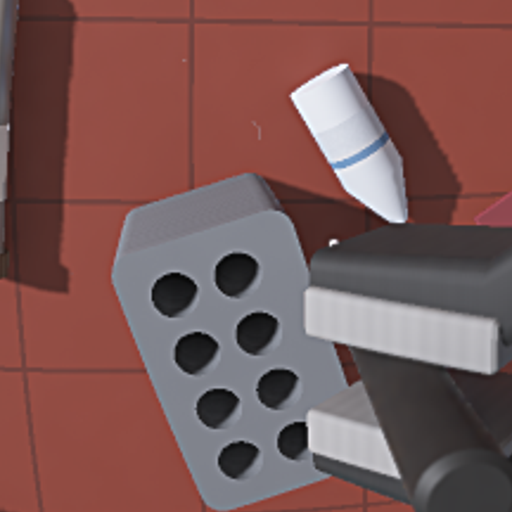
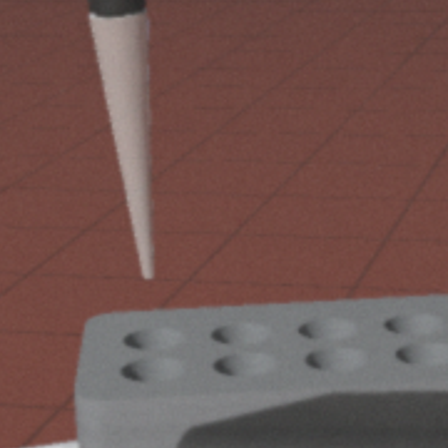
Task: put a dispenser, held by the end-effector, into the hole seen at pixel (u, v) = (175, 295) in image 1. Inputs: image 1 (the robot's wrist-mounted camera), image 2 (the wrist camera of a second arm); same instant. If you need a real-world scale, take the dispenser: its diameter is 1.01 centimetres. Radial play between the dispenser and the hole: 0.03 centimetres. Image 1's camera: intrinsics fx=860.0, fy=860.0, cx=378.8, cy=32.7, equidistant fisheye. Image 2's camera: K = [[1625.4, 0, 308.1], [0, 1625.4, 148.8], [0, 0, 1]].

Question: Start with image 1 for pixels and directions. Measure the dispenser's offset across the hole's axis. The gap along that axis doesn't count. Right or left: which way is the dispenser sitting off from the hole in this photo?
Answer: right

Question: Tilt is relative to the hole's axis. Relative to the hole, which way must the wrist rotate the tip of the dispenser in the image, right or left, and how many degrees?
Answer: Left, 4 degrees

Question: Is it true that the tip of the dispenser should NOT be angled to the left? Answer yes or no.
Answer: no

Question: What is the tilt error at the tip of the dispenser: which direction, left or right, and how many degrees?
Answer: Right, 4°

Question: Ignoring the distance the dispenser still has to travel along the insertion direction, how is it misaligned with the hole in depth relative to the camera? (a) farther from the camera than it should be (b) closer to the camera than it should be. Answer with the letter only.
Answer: b

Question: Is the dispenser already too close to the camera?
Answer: Yes

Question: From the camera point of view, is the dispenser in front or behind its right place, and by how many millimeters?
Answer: In front, 1 mm

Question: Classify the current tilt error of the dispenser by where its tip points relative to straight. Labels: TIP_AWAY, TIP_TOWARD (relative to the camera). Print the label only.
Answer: TIP_AWAY

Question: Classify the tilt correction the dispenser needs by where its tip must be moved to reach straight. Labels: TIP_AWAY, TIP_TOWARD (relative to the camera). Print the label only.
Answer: TIP_TOWARD

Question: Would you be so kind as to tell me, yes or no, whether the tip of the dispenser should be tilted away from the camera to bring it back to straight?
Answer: No
